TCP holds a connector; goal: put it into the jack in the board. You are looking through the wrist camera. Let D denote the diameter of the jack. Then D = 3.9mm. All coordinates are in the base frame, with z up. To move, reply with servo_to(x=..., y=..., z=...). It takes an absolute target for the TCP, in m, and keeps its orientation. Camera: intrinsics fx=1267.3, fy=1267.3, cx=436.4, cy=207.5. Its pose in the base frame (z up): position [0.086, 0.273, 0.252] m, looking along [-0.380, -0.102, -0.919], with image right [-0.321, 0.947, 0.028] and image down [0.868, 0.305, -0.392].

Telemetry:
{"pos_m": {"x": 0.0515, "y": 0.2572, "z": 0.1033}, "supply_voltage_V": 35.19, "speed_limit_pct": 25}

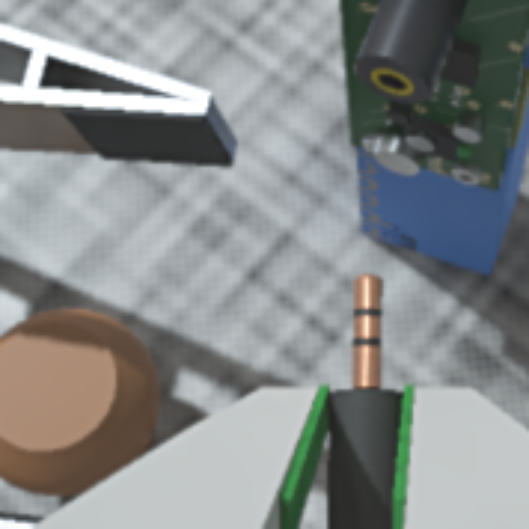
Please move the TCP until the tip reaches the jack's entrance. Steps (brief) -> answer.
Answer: Now at {"x": 0.0515, "y": 0.2572, "z": 0.1033}
Move by {"x": -0.0251, "y": -0.0058, "z": 0.0019}
x: 0.0515 - 0.0251 = 0.0264
y: 0.2572 - 0.0058 = 0.2514
z: 0.1033 + 0.0019 = 0.1052
Answer: servo_to(x=0.0264, y=0.2514, z=0.1052)
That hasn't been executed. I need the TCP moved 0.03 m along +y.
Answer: servo_to(x=0.0515, y=0.2872, z=0.1033)
